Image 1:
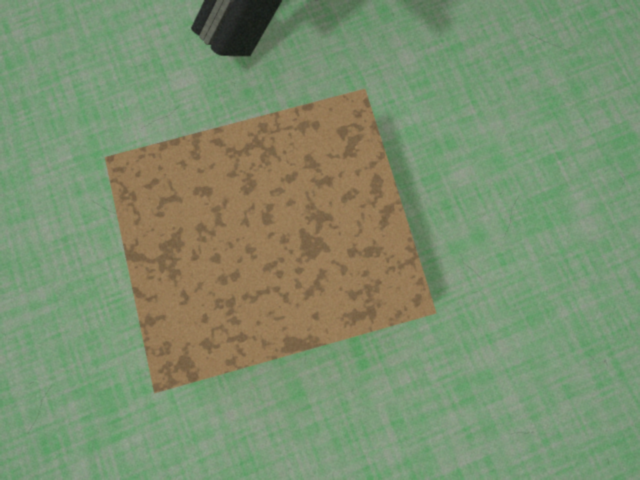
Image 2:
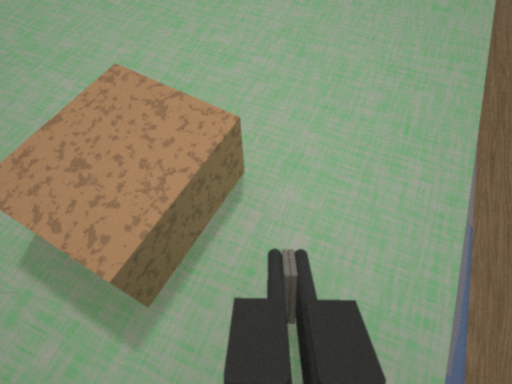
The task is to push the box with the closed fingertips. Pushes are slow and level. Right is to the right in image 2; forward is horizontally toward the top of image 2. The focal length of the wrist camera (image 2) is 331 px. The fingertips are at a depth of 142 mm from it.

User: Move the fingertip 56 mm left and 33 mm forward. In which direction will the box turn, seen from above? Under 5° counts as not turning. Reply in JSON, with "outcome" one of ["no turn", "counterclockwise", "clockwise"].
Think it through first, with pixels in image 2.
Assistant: The push goes from (286, 271) to (165, 204).
In image 2, it goes mostly left.
The center of mass is at (130, 179). Projected to the push's height, it's at (136, 187).
The push's line passes through the center of mass.
Pushing left, through the center of mass, slides it with almost no turn.
Answer: {"outcome": "no turn"}
